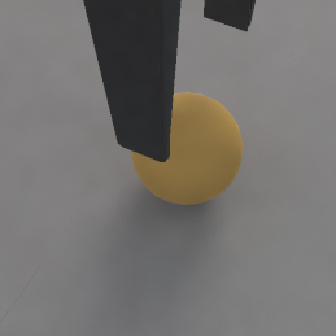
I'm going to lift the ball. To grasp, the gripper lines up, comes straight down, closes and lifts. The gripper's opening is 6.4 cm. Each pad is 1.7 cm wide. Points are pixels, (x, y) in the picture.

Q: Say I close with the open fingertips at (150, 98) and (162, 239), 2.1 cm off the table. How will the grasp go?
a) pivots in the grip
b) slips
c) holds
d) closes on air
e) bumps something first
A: c
